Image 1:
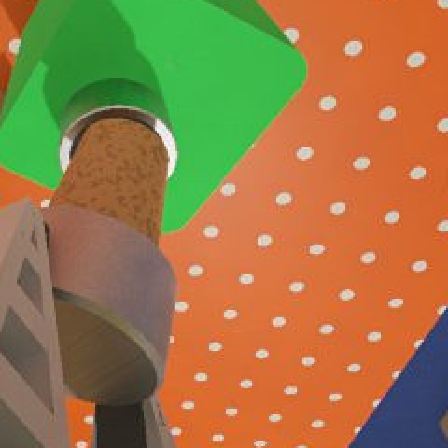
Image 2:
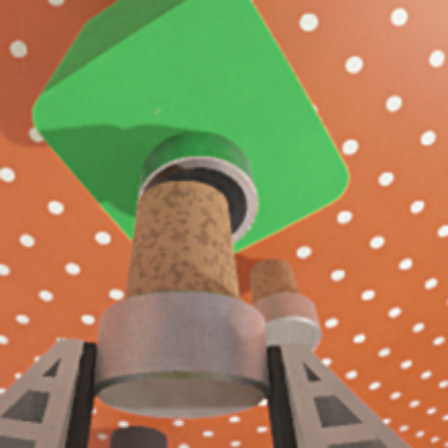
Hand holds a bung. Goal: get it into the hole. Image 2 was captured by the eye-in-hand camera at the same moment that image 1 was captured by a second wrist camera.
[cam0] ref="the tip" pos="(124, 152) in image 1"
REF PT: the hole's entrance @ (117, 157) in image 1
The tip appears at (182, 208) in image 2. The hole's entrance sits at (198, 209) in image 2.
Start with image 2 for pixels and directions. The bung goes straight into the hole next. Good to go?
Not yet. Swing the bung's tail end 18° toward the camera, pivoting on its tip. Move the bung 3.6 mm right and 3.6 mm away from the camera. Then push it straight in.
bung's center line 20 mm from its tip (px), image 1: (102, 224)
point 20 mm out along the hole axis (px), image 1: (123, 218)
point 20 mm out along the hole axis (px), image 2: (200, 264)
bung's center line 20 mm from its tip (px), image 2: (182, 285)
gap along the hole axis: 4.5 mm
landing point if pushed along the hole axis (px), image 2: (182, 197)
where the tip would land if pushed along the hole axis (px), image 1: (123, 140)

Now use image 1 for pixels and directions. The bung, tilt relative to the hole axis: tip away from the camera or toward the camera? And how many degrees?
7° toward

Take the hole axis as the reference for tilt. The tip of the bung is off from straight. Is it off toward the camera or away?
toward
